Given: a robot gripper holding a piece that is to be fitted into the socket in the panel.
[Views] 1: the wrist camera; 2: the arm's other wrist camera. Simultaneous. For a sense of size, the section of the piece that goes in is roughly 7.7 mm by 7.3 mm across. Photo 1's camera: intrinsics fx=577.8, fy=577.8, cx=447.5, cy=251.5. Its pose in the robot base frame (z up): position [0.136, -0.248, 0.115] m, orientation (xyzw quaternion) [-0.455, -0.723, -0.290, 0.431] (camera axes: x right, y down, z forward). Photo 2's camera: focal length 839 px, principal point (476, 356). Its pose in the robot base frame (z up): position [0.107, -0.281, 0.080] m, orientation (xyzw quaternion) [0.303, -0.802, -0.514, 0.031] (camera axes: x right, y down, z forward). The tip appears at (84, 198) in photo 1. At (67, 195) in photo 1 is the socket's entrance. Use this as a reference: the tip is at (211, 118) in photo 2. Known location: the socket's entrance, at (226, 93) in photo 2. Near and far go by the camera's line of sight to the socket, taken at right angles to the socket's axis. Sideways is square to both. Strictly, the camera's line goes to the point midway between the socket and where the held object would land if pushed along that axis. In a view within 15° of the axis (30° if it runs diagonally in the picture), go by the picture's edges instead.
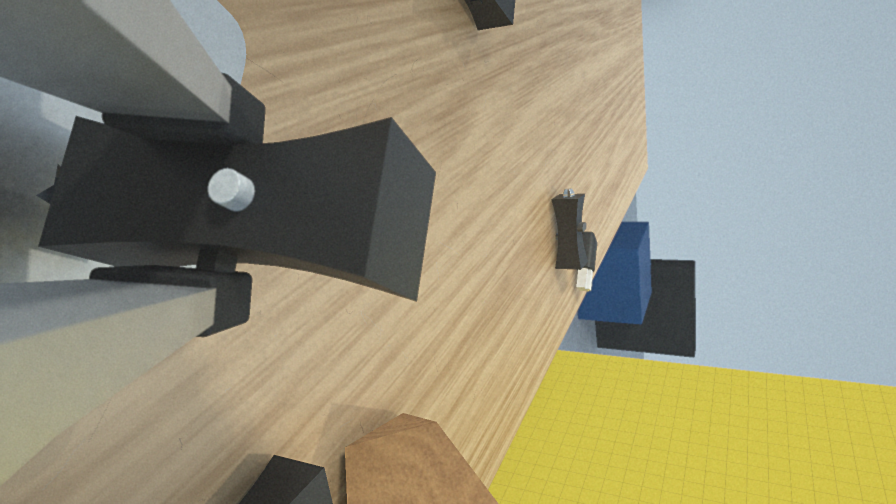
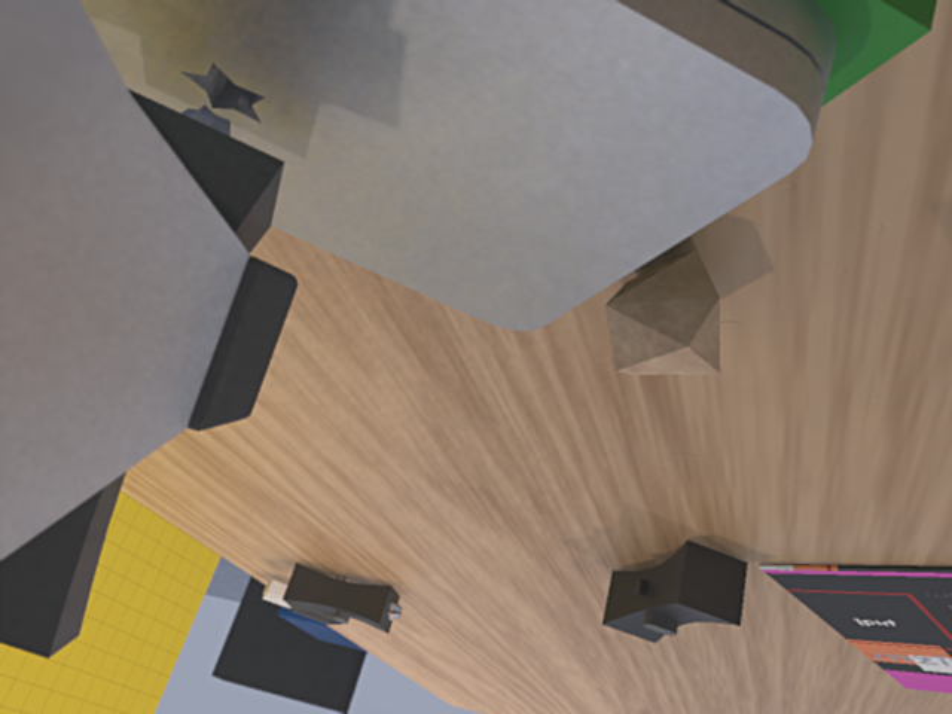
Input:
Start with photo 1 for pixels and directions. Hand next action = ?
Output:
It's lined up and straight, so guide it straight in.
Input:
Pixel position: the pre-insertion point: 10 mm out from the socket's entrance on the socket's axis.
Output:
(119, 198)
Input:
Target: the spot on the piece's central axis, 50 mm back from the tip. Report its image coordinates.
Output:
(390, 216)
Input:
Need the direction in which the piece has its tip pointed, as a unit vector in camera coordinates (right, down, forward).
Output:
[-0.95, -0.07, 0.29]
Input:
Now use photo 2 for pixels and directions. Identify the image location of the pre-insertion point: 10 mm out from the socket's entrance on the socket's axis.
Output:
(186, 172)
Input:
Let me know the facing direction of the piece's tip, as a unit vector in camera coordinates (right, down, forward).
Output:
[0.32, -0.90, 0.30]
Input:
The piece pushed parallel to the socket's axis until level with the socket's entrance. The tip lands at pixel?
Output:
(224, 93)
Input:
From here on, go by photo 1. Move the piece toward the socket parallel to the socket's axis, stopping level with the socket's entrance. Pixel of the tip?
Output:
(68, 197)
